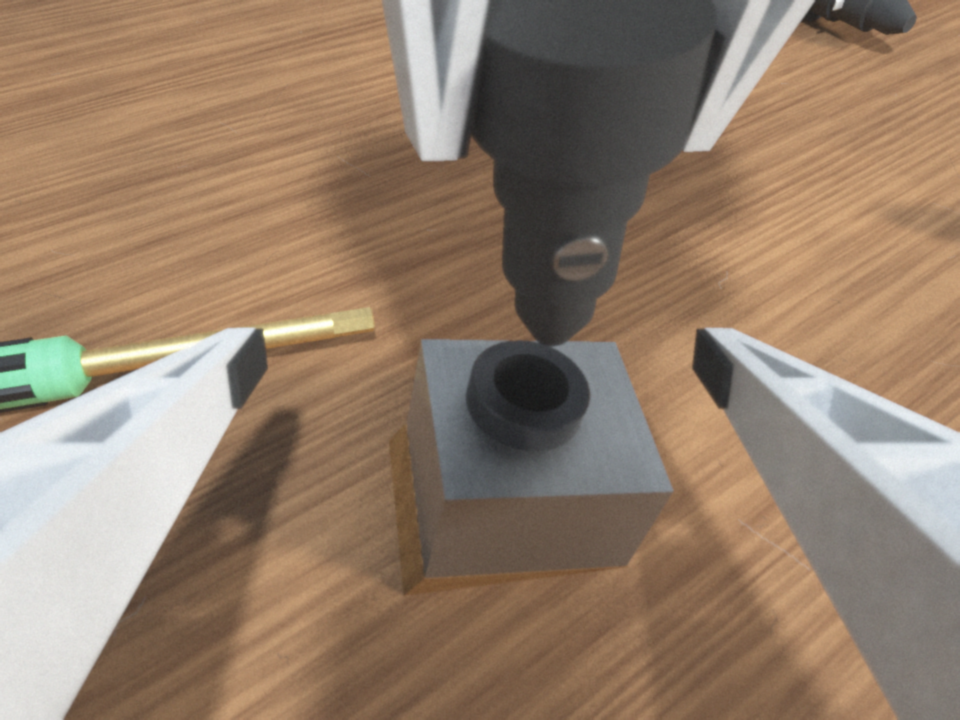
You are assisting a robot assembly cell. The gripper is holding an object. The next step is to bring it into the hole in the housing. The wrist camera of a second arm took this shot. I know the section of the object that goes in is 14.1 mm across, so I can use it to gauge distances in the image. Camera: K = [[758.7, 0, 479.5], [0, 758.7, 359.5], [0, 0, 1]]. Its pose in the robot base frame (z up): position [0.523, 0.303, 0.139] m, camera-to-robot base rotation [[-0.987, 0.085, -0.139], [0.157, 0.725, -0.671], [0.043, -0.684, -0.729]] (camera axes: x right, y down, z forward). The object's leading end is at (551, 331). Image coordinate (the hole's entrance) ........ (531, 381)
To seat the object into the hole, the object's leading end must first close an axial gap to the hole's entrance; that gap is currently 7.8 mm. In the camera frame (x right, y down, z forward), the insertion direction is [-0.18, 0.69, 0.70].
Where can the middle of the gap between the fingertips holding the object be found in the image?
(565, 141)
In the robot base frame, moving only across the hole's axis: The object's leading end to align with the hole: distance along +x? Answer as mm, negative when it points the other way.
+3.1
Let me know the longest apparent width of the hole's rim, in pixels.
78 px
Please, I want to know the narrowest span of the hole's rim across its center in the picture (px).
55 px
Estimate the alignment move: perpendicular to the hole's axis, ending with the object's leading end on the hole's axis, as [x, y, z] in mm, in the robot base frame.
[3.1, 5.4, 0.4]
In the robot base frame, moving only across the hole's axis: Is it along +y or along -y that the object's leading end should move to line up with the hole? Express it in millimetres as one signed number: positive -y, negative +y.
-5.4
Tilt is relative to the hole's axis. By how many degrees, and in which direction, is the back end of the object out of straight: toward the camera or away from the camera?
6.7°, toward the camera
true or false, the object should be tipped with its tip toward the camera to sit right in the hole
true
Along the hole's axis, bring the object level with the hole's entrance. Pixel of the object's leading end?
(541, 360)
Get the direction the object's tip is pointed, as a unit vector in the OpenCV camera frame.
[-0.01, 0.65, 0.76]
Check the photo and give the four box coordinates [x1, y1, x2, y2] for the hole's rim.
[493, 354, 569, 411]
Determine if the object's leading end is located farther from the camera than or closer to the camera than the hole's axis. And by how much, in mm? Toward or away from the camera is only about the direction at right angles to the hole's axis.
farther, 6.2 mm
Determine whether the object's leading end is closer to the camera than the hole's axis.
no
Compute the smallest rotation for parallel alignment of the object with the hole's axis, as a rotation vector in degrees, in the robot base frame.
[2, -10, 0]
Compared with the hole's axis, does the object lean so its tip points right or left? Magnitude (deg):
right, 8.1°
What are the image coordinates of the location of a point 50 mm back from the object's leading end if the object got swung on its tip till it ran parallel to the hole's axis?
(640, 67)
